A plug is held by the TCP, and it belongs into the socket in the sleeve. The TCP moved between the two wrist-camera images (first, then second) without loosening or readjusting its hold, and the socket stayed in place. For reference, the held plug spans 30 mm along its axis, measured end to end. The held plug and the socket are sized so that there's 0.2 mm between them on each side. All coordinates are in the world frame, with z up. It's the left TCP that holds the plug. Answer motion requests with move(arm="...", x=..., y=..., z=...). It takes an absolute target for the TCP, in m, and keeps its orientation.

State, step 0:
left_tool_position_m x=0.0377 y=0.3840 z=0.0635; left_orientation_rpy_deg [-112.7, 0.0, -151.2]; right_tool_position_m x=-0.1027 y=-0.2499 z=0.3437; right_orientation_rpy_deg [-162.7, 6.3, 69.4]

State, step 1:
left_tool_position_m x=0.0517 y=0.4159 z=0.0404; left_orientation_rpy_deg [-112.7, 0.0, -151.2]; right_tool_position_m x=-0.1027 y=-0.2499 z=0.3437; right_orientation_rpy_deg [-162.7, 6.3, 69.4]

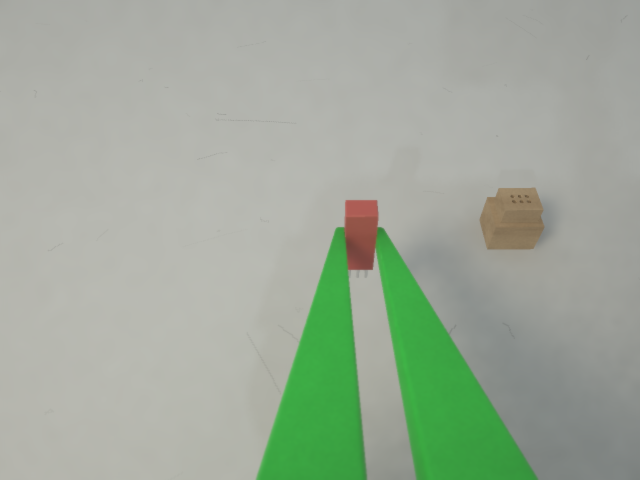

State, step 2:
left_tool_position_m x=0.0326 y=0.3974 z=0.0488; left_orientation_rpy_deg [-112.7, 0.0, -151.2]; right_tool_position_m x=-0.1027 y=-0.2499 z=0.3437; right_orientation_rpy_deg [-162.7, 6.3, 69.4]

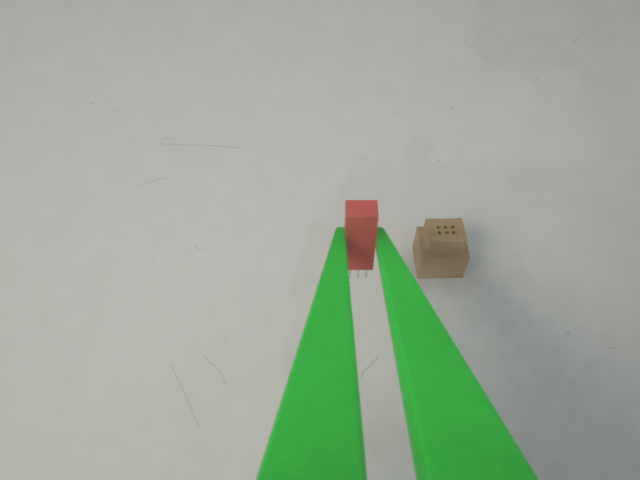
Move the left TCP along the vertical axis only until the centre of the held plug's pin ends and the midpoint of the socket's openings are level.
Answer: move(arm="left", x=0.0326, y=0.3974, z=0.0391)

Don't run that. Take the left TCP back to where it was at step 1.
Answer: move(arm="left", x=0.0517, y=0.4159, z=0.0404)
